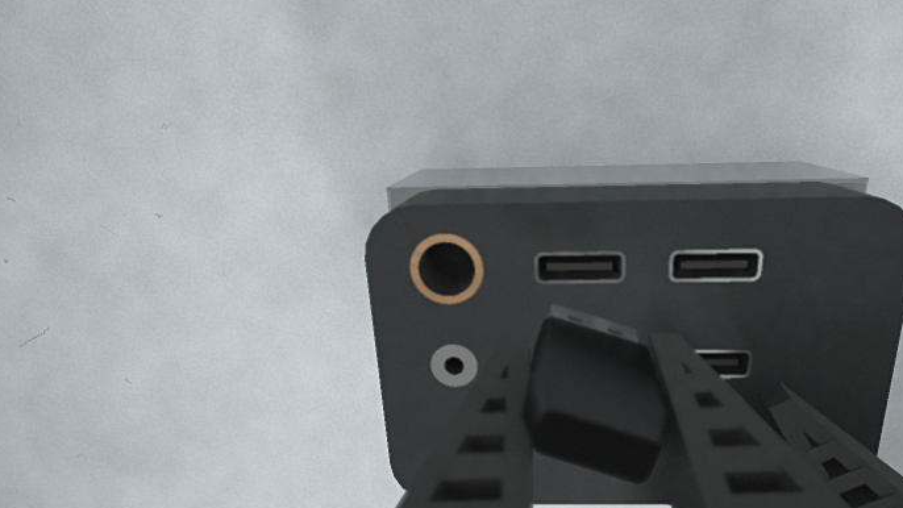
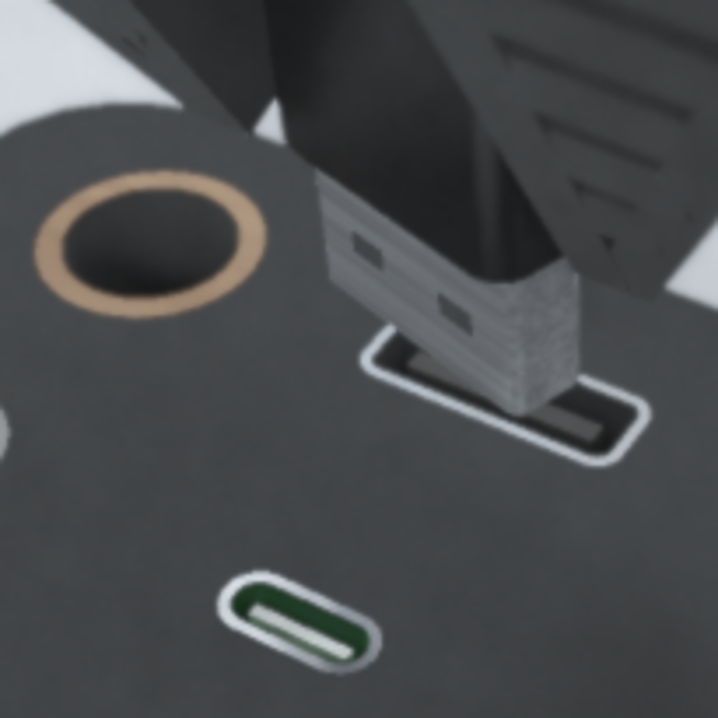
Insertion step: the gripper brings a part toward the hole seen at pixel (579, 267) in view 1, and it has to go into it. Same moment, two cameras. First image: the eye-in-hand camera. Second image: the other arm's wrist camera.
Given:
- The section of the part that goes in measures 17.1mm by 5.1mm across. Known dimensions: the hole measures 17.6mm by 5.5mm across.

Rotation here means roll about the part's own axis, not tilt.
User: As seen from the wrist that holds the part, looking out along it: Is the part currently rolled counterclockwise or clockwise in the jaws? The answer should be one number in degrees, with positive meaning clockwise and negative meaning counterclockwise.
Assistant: 18

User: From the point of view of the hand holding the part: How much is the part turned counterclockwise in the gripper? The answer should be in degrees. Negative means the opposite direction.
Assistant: -18

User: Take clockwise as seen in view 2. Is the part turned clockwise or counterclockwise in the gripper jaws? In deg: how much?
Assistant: 18° clockwise

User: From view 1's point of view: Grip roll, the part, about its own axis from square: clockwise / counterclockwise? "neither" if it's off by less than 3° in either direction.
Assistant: Clockwise
